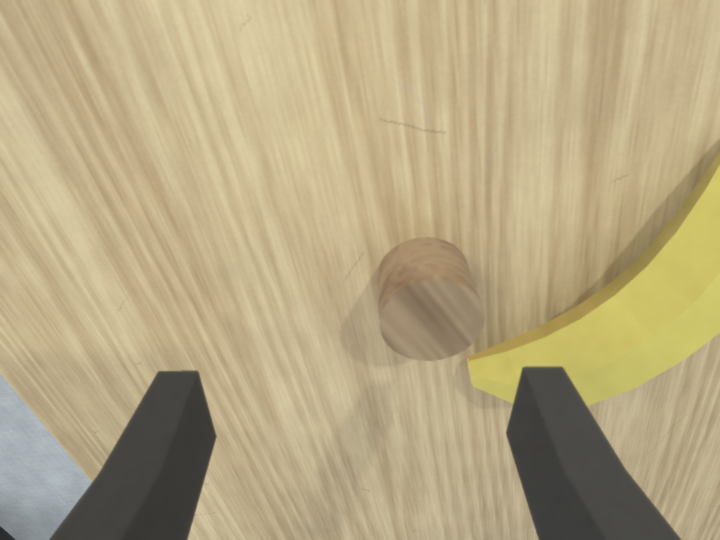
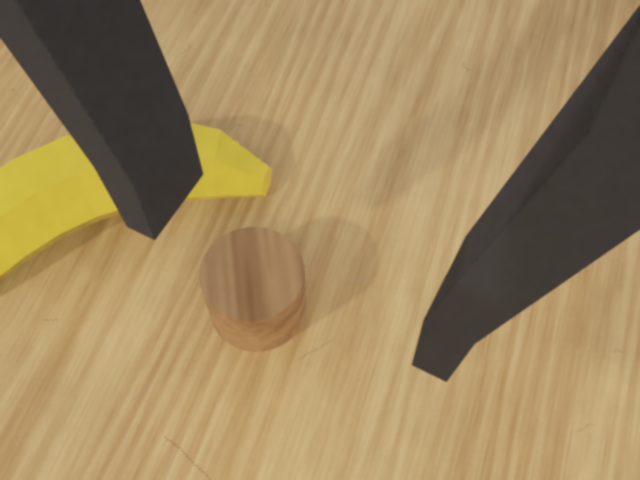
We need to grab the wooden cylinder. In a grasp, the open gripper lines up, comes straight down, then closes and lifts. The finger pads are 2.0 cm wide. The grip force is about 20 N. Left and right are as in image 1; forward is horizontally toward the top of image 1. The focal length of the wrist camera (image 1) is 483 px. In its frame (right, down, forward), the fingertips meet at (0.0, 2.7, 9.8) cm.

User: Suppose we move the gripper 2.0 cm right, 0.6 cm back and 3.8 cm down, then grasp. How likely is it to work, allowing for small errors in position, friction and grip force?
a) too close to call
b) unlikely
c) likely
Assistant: c
